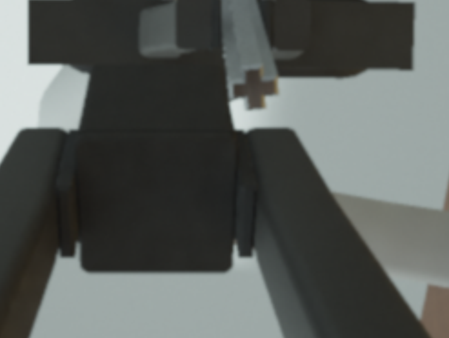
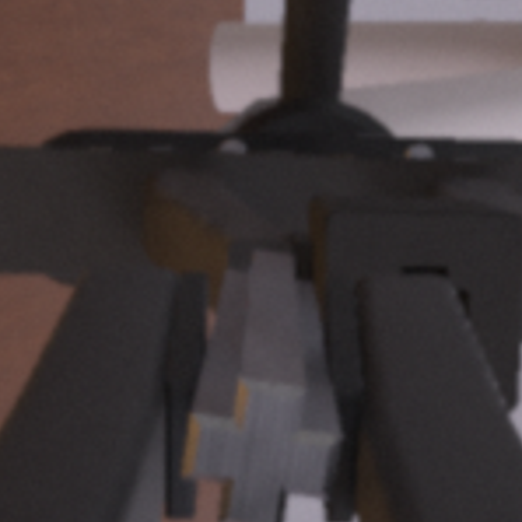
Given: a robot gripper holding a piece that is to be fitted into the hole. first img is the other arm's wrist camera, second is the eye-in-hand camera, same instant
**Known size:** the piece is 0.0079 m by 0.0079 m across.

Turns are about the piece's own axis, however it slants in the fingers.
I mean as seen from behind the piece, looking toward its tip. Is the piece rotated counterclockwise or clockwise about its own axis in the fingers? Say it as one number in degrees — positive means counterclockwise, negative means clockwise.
-7
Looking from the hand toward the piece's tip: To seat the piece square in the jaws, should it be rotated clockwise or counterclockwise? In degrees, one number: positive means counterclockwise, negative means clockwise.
7
